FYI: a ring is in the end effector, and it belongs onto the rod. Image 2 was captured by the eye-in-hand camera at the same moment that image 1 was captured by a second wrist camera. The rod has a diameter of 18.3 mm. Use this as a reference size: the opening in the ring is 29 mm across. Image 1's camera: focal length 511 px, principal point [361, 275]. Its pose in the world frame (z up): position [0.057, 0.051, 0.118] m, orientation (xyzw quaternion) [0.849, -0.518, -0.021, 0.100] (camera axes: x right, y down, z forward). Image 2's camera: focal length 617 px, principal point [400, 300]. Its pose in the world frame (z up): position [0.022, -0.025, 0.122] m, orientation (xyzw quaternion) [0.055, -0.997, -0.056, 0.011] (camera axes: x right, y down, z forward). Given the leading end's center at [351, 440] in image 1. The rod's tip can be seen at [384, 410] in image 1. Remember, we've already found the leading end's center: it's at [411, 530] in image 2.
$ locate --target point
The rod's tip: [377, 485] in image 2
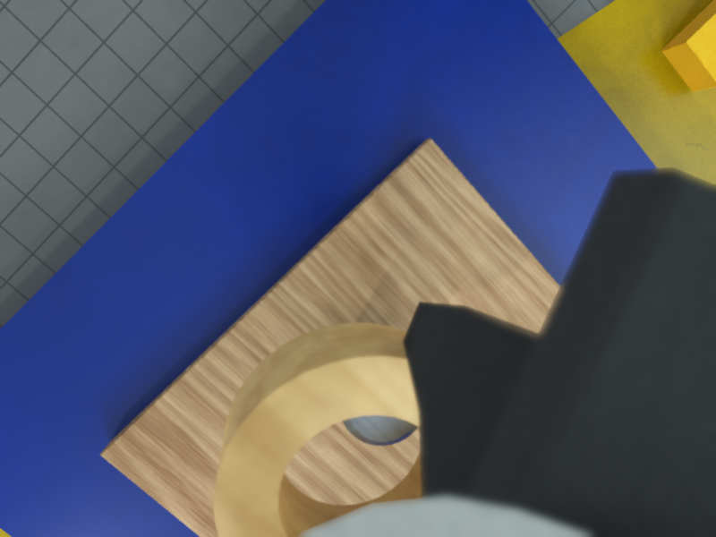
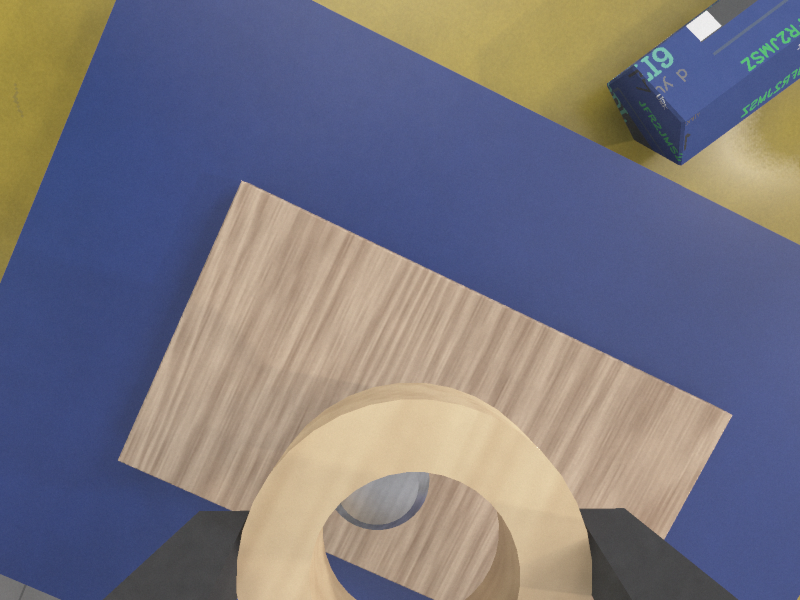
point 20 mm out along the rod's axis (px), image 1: [397, 463]
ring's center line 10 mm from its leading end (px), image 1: [360, 470]
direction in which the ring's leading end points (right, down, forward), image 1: [-0.17, -0.23, 0.96]
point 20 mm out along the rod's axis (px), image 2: [374, 544]
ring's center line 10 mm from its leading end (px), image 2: [413, 556]
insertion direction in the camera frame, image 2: [-0.02, -0.11, 0.99]
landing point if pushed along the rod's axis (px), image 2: [410, 514]
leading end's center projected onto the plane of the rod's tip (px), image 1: [350, 426]
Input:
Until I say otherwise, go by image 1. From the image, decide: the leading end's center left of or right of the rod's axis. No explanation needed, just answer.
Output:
left
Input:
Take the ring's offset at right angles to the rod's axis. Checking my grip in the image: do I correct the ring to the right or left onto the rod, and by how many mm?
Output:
Right, 7 mm
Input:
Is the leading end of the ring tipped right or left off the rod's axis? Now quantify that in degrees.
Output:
5.4° left
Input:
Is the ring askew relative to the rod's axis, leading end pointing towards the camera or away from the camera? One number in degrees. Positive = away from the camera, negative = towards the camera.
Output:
-3.1
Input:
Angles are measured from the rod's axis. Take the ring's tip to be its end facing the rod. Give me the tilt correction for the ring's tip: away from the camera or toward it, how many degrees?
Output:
Away from the camera, 3.1°
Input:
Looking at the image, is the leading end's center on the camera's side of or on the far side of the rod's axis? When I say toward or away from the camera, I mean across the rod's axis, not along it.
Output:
far side
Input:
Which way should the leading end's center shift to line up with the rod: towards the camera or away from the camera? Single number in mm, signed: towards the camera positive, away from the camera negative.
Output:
+2
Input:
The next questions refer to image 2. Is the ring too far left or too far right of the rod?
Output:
right
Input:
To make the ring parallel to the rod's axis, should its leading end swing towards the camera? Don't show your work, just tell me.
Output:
yes
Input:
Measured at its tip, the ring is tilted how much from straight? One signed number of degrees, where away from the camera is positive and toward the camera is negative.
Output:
+6.2°
